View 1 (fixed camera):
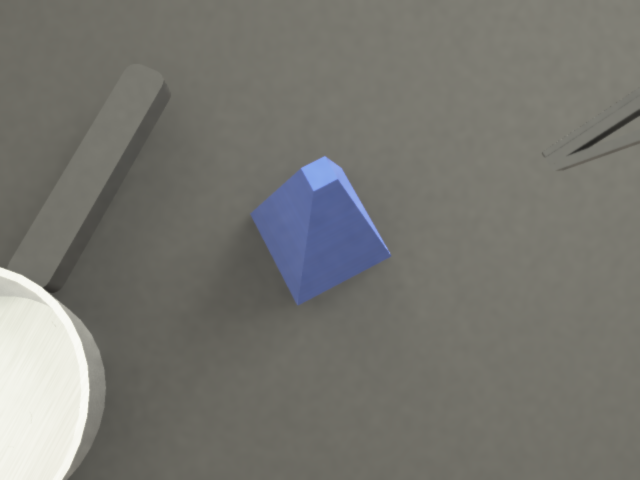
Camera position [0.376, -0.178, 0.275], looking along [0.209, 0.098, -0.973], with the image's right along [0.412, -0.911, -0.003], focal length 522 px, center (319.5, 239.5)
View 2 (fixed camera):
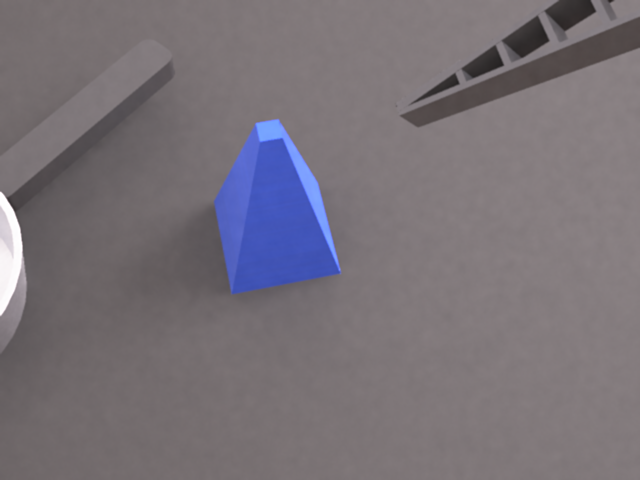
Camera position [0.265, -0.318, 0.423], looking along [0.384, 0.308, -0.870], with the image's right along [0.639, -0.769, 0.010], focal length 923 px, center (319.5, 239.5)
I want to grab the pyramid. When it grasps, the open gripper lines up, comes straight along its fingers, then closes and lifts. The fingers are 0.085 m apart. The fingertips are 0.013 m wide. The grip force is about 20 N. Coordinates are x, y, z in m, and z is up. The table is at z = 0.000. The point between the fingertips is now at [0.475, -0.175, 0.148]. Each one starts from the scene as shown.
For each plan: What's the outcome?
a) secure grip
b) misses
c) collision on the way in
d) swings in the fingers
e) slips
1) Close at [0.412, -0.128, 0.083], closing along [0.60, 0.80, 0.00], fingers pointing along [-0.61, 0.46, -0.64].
b
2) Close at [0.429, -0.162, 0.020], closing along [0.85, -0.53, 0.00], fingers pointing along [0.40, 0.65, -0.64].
a
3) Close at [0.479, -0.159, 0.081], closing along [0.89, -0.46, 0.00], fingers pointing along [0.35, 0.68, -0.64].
c
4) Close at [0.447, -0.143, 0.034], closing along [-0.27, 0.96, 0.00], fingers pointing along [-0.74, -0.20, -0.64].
e
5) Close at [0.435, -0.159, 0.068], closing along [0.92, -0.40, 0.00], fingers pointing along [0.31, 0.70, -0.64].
e
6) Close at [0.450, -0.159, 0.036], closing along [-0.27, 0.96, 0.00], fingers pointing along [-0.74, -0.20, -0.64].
e
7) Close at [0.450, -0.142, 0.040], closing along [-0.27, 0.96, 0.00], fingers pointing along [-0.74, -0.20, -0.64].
e
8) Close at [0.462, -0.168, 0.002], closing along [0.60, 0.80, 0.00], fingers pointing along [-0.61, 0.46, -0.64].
c
